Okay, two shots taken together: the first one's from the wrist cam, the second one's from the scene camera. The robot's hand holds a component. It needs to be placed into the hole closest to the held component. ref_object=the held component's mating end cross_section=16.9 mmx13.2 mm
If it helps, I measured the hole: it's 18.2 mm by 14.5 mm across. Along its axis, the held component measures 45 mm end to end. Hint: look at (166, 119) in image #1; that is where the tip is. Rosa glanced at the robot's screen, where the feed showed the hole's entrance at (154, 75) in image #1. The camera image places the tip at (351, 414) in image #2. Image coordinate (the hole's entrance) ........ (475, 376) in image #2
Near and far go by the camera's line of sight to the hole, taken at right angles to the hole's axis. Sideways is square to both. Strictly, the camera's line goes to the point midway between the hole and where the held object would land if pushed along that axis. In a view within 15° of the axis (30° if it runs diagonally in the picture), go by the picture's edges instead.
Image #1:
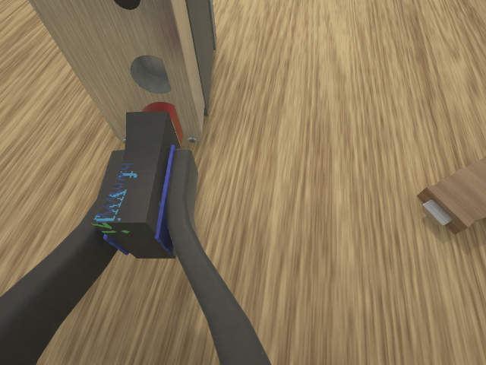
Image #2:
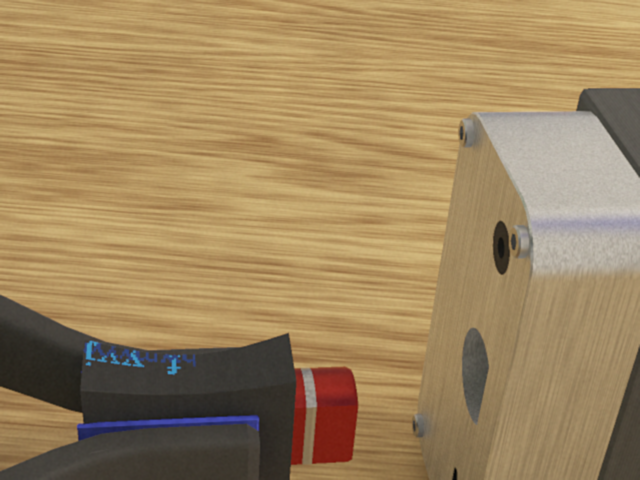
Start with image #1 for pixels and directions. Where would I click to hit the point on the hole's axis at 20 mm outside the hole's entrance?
(145, 111)

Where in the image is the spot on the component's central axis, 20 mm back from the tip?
(156, 165)

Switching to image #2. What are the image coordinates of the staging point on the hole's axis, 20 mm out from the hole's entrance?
(369, 381)

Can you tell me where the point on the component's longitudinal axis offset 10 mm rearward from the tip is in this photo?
(294, 416)

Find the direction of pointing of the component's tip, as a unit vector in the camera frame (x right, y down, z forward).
[0.99, -0.02, 0.14]

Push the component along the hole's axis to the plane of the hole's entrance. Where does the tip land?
(487, 407)

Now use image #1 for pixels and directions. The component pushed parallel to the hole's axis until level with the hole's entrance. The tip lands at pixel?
(174, 74)

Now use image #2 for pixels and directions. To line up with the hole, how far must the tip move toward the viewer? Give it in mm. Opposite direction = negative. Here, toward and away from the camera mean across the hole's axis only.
-6.3

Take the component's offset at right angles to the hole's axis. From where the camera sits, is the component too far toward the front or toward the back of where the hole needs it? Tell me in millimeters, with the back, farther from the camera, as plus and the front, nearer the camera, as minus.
-6.3 mm

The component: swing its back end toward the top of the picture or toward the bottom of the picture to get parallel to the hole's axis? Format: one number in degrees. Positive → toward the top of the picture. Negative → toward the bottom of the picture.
-0.3

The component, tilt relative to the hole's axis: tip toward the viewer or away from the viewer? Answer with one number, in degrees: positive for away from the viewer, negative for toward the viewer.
-0.2
